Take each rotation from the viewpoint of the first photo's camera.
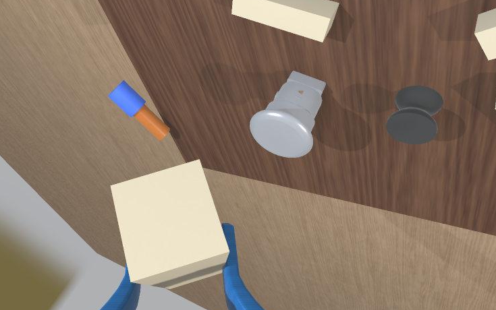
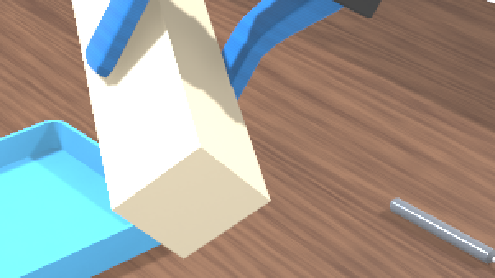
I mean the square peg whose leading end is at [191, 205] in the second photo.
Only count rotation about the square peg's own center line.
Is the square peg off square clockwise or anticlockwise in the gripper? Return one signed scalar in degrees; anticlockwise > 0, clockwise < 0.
16
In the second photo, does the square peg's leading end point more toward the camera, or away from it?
Toward
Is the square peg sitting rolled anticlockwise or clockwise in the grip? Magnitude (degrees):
Anticlockwise, 16°
